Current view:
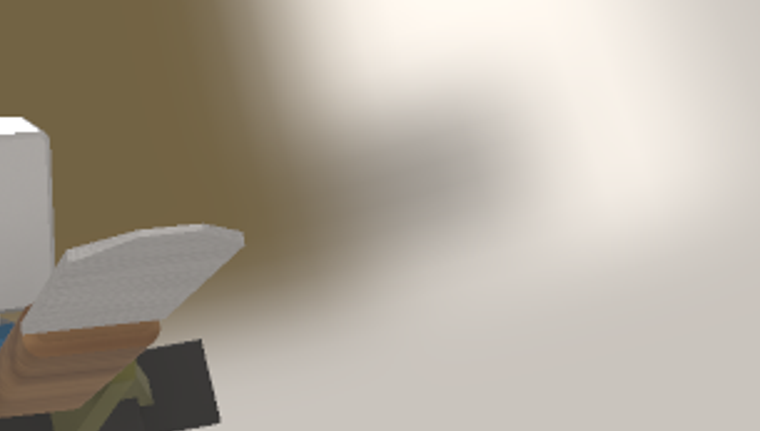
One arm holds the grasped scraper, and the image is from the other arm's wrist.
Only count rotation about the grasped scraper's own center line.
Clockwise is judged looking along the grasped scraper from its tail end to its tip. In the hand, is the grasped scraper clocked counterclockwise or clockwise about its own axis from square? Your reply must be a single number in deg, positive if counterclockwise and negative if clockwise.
4
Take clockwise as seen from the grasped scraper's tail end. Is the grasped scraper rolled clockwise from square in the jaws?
no
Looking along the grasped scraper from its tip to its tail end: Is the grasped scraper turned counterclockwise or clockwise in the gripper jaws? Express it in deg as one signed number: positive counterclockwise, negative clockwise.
-4
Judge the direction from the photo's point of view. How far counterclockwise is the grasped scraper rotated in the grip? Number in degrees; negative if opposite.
-4
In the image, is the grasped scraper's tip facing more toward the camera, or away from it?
toward
